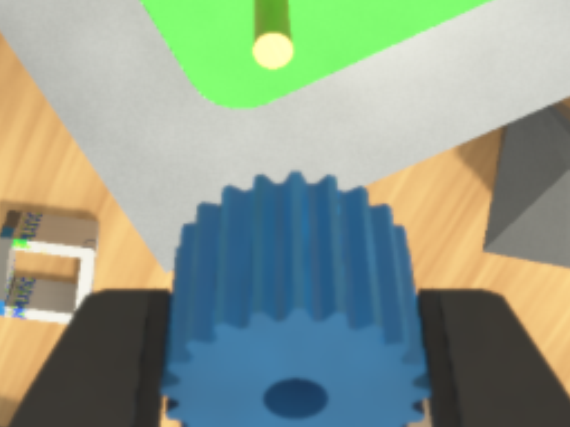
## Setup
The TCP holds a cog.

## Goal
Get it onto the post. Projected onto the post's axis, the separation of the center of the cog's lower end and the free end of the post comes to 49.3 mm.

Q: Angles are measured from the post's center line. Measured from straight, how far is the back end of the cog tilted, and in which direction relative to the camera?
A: 10°, away from the camera
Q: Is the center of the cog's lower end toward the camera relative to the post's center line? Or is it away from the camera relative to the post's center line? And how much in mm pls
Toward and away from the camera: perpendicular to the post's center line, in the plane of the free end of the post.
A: 0 mm
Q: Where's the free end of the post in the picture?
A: [273, 50]
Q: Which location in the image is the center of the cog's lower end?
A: [292, 257]
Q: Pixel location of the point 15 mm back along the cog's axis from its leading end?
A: [295, 375]
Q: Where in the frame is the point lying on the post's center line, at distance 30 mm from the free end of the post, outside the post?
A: [277, 158]
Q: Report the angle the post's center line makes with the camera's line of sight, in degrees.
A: 27°
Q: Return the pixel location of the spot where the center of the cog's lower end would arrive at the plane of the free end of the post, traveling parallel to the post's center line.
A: [280, 52]
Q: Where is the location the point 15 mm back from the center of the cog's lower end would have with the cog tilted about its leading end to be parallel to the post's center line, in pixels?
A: [298, 356]
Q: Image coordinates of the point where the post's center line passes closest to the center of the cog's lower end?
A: [282, 255]
